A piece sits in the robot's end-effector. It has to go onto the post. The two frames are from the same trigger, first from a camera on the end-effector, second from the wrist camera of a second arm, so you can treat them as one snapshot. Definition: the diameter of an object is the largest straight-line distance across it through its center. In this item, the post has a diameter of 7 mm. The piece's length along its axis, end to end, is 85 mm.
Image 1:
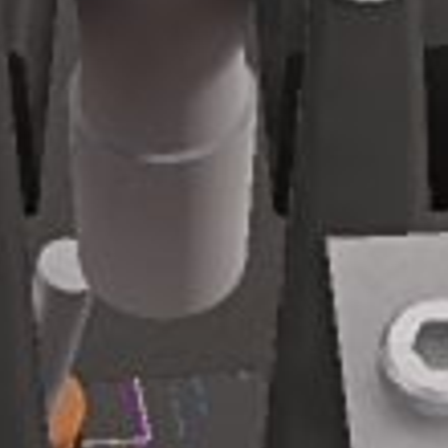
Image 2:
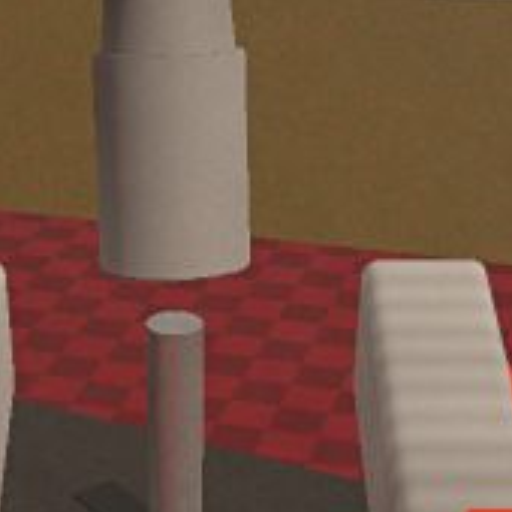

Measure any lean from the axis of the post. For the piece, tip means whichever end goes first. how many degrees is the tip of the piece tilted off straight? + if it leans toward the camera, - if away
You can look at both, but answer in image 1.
+1.6°
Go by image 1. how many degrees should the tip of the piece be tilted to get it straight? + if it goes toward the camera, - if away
-1.6°
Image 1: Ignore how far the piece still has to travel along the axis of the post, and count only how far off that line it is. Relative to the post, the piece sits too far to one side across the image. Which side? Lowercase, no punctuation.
right
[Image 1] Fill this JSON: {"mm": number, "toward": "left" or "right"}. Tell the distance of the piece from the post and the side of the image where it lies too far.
{"mm": 9, "toward": "right"}
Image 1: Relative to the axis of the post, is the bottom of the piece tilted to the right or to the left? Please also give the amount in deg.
right, 11.5 deg
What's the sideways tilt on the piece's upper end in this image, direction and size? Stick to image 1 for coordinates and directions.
Left, 11.5°
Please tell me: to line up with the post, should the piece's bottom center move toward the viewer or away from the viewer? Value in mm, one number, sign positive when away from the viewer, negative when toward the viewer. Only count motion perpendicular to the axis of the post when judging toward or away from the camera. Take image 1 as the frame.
3
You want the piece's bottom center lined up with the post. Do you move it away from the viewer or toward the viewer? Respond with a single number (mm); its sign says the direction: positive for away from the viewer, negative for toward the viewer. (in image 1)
3
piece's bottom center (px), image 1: x=161, y=253
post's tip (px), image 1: x=70, y=264
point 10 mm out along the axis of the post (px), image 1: x=83, y=216
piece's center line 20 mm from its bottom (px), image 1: x=162, y=126
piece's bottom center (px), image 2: x=175, y=266
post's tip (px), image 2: x=174, y=323
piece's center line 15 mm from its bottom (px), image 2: x=170, y=136
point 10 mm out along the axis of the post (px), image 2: x=174, y=247
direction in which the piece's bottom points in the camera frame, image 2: [0.03, 0.99, 0.17]
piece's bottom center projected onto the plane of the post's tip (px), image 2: x=175, y=355
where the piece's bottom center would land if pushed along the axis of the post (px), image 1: x=141, y=307
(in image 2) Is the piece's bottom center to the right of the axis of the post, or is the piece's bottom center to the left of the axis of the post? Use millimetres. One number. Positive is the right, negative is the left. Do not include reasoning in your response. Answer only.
0
